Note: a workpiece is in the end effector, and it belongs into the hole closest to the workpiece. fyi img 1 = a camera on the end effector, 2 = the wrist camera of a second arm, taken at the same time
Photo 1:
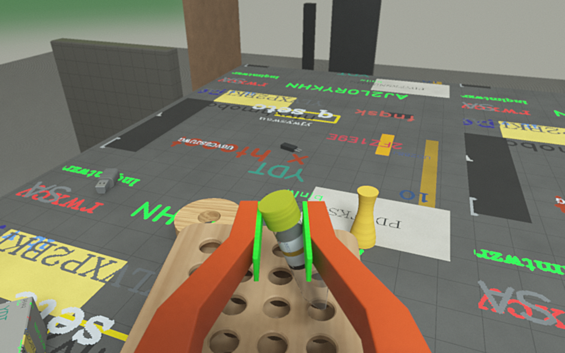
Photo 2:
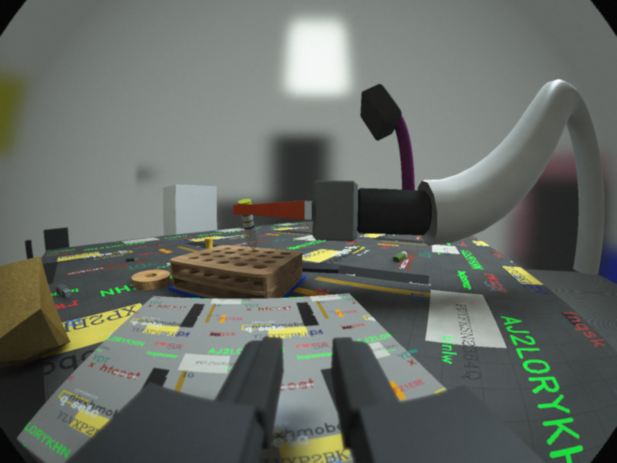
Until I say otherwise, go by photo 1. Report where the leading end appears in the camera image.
(322, 307)
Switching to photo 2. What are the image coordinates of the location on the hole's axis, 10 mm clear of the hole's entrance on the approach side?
(253, 243)
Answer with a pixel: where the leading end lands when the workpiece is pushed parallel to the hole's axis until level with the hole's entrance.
(253, 250)
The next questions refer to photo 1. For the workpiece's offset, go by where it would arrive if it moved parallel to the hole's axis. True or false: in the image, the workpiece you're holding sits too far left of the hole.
False
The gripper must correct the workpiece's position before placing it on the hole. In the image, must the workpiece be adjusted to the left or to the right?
To the left
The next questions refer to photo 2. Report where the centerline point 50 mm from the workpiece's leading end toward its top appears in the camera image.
(246, 213)
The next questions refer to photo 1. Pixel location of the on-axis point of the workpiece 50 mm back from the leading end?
(287, 228)
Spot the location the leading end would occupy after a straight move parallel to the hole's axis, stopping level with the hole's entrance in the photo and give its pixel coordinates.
(322, 308)
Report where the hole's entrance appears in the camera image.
(321, 308)
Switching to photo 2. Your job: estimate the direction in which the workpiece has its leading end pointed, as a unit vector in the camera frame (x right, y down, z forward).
[0.07, 0.90, 0.43]
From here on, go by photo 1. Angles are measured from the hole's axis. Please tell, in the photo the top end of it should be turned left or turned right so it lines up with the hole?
right
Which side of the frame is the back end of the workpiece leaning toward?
Left
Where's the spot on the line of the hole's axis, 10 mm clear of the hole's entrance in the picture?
(322, 293)
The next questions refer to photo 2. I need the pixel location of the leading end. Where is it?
(253, 250)
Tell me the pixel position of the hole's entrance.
(253, 250)
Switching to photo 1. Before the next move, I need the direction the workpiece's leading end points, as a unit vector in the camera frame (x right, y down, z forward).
[0.34, 0.82, 0.45]
